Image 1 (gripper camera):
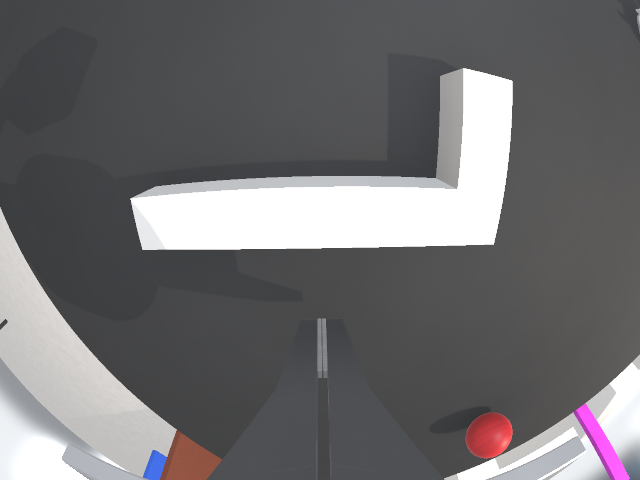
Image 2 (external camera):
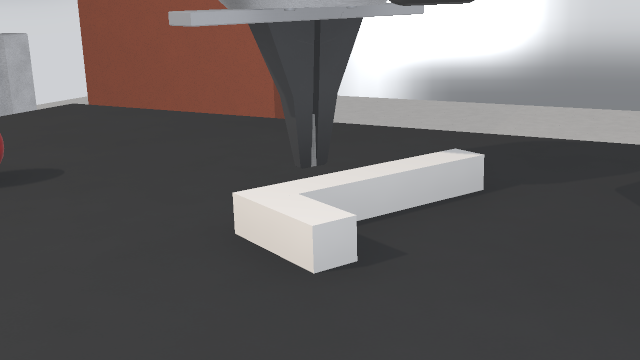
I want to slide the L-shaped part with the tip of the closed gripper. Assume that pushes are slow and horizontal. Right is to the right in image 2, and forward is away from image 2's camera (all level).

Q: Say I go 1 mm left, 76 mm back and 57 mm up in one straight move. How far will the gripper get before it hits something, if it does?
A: All the way
